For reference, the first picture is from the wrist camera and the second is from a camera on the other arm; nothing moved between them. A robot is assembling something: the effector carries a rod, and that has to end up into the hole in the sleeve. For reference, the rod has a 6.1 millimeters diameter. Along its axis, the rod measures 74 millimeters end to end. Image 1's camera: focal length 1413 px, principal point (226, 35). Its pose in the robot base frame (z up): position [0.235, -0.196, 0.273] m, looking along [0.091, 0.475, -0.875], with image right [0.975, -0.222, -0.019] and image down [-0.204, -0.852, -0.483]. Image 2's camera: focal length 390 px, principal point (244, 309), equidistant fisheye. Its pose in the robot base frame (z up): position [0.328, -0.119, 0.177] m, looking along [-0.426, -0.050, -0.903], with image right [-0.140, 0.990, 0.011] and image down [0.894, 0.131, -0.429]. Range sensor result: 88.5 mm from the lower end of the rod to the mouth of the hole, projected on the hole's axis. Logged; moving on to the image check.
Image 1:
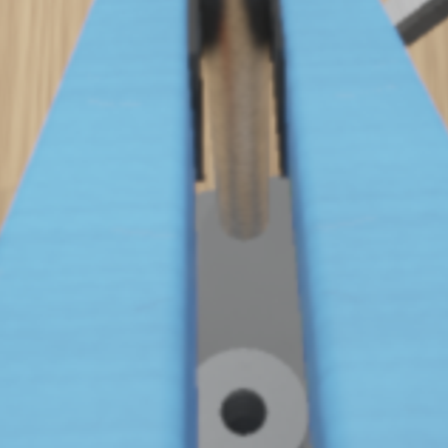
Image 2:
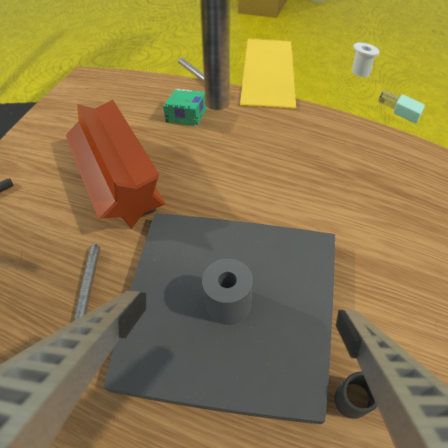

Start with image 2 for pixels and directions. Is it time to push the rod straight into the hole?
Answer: Yes. It's lined up and straight, so guide it straight in.
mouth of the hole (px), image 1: (243, 412)
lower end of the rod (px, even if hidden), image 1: (243, 218)
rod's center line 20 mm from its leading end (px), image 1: (240, 143)
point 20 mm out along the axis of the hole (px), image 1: (242, 380)
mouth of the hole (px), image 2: (227, 279)
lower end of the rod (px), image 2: (217, 105)
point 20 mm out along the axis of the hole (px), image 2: (225, 254)
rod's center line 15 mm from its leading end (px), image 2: (216, 53)
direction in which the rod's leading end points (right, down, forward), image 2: [-0.02, 0.43, 0.90]
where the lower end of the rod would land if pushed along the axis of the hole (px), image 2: (226, 281)
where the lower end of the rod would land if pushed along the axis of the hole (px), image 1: (248, 411)
